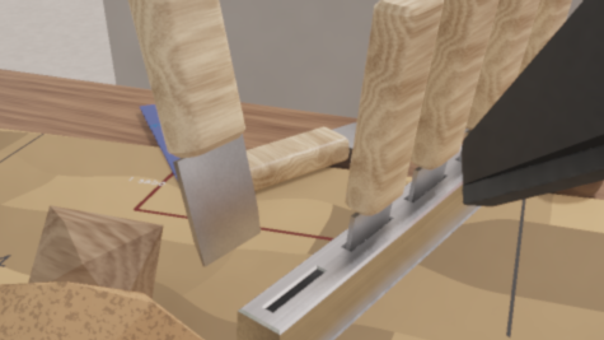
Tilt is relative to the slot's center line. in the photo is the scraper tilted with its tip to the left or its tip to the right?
right

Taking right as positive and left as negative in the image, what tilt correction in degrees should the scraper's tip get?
-15°

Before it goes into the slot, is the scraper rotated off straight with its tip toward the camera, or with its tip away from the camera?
It's rotated with its tip toward the camera.

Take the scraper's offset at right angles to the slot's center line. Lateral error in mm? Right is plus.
-20 mm

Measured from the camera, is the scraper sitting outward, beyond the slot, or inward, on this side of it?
Inward
